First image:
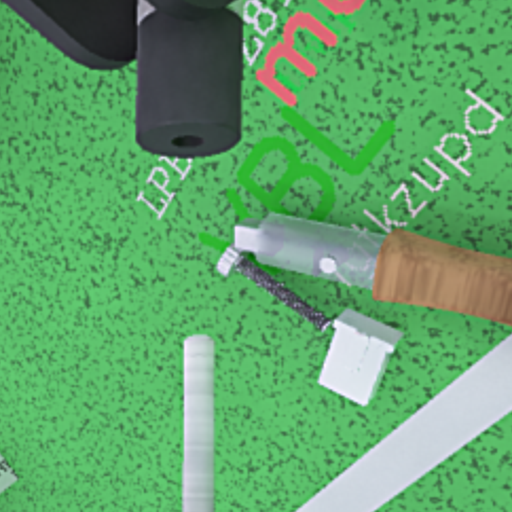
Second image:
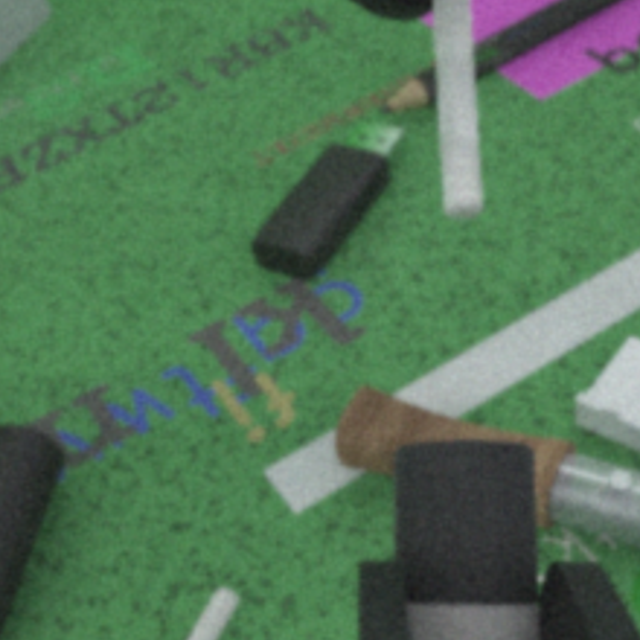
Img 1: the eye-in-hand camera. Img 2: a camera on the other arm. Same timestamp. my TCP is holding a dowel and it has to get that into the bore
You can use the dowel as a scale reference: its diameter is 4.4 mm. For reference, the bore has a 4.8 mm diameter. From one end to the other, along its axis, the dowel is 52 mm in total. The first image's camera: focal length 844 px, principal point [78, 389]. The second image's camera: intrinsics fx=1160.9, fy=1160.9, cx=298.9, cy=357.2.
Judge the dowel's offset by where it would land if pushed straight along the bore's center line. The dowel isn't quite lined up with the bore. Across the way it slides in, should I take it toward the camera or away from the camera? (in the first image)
toward

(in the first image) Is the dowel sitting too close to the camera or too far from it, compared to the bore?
Too far

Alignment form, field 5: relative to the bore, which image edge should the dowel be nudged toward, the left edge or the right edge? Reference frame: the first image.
Left edge

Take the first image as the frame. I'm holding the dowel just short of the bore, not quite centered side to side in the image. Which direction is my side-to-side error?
Rightward.

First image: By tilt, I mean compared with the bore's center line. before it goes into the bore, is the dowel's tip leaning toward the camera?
no

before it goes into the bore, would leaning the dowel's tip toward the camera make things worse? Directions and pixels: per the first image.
no

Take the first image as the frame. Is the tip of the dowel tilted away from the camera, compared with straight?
Yes
